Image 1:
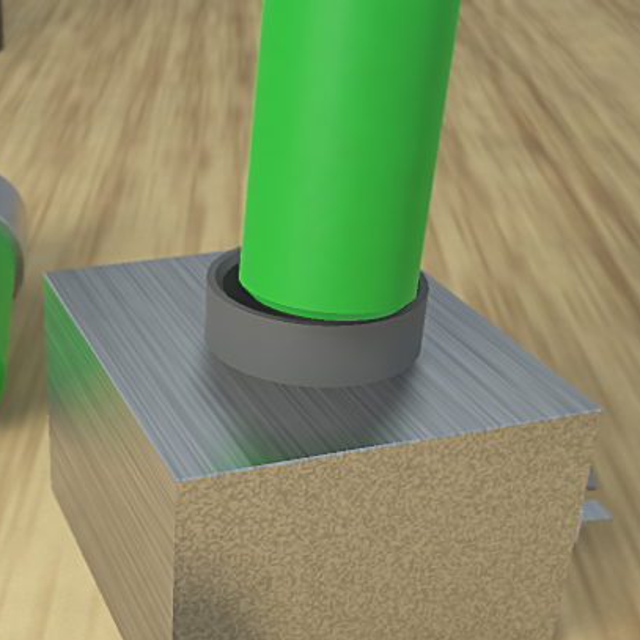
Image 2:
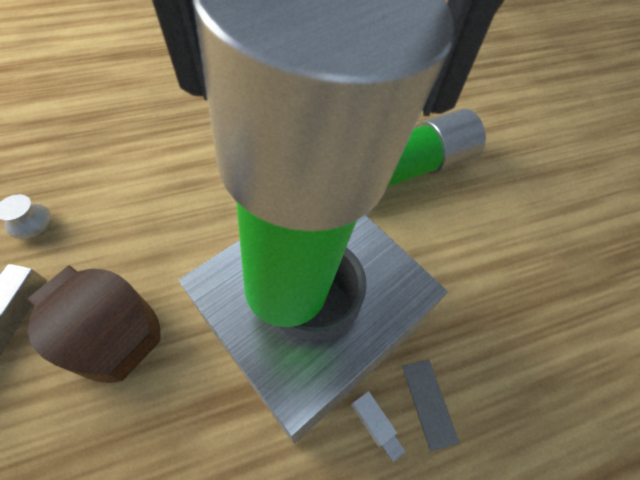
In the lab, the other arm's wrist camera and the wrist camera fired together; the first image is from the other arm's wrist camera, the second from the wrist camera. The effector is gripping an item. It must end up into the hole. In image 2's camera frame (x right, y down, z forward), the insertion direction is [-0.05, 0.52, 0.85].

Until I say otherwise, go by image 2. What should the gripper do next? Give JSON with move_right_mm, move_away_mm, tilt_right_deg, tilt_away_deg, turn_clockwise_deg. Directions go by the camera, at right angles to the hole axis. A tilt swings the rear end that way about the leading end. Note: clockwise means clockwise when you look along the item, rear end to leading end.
{"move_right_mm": 11.5, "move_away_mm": 4.5, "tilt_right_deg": -5, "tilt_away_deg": 1, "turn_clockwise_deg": 0}
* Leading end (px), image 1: (325, 293)
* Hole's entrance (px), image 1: (316, 278)
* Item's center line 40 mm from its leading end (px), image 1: (353, 62)
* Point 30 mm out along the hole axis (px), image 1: (330, 120)
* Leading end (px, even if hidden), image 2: (285, 288)
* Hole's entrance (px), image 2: (315, 280)
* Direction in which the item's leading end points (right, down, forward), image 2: [-0.14, 0.51, 0.85]
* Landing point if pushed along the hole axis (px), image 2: (286, 291)
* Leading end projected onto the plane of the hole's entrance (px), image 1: (324, 305)
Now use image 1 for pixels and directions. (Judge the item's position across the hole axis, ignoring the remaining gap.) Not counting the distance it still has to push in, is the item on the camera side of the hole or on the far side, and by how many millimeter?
On the camera side, 12.1 mm.
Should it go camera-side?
No.
